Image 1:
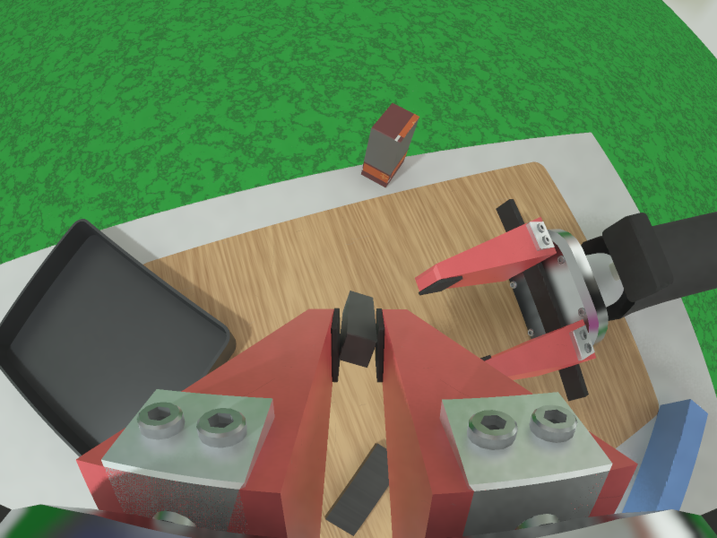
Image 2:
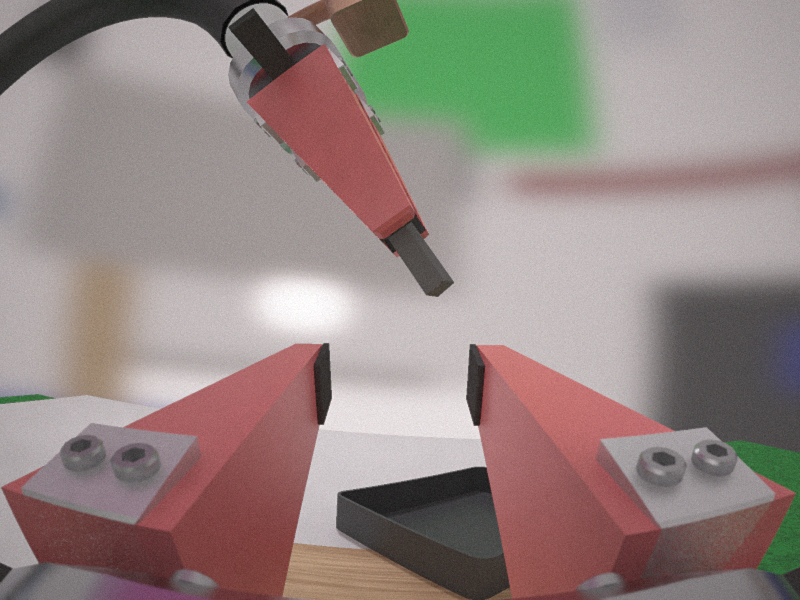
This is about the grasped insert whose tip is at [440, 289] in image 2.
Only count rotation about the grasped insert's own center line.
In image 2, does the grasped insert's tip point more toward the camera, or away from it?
toward

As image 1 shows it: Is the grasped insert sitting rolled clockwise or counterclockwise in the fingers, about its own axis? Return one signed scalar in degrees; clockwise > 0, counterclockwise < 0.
+18
